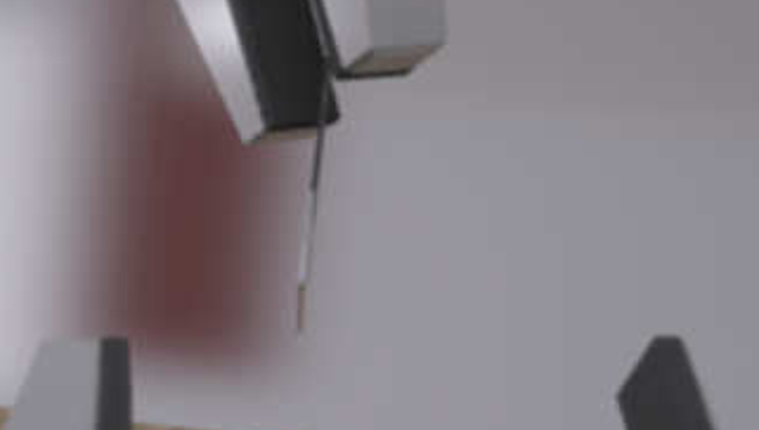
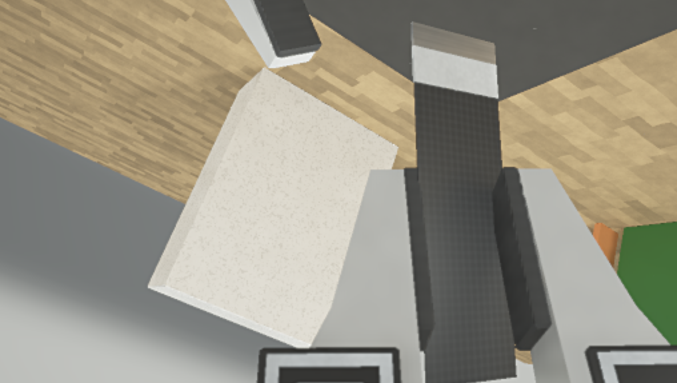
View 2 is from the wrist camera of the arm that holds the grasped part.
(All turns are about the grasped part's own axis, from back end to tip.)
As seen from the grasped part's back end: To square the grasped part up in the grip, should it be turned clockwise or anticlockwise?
Anticlockwise
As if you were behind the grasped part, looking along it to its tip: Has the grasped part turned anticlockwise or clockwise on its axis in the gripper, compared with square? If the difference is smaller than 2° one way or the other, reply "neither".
Clockwise
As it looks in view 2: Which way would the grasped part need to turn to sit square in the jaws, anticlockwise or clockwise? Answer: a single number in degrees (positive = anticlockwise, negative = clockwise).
30.1
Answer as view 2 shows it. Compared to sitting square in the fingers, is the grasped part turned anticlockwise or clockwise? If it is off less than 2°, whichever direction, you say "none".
Clockwise
